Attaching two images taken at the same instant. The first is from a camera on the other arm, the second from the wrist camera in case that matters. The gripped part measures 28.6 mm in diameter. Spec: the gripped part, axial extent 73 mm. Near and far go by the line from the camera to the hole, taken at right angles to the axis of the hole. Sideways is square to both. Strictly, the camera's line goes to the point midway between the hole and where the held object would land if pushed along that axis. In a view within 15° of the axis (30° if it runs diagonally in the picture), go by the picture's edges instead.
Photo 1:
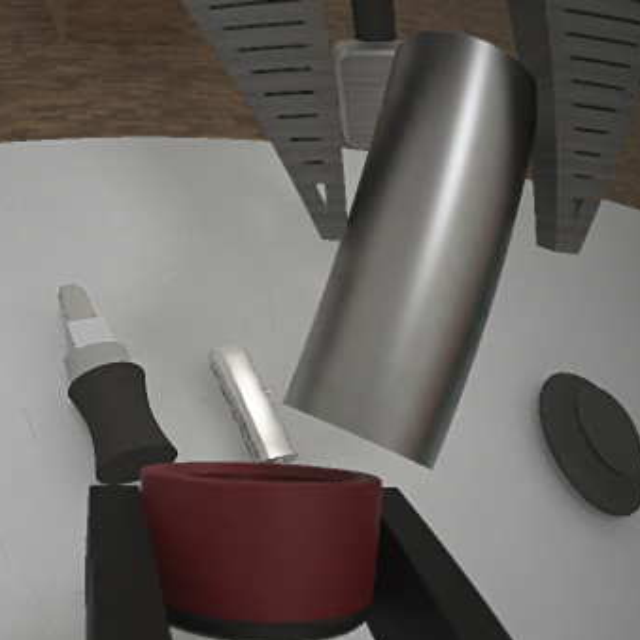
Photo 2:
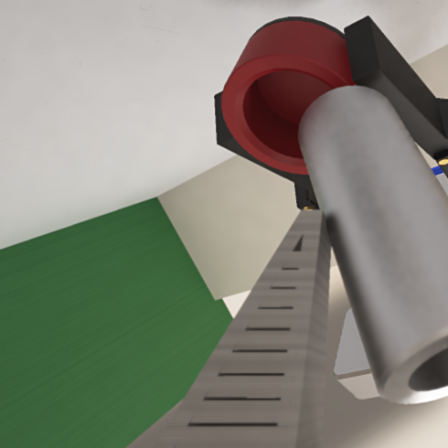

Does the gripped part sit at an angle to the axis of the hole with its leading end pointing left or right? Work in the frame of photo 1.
left

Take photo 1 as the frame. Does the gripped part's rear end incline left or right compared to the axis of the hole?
right

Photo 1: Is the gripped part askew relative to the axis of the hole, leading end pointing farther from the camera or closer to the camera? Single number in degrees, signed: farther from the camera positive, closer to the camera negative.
0

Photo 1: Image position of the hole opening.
[261, 471]

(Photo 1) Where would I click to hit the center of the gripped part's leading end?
[358, 436]

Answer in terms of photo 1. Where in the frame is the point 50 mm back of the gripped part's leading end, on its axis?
[444, 175]

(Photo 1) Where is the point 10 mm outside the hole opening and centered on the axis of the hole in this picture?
[263, 413]

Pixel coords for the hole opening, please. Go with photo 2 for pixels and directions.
[296, 122]

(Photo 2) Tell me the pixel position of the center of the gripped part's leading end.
[349, 132]

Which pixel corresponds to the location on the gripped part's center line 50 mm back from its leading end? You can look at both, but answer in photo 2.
[411, 266]

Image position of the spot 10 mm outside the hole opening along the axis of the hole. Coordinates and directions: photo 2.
[289, 143]

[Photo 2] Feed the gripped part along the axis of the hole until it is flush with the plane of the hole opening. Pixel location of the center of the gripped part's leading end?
[351, 118]

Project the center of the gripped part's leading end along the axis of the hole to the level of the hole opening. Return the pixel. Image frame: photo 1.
[356, 476]

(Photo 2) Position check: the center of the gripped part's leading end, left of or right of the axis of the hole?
right
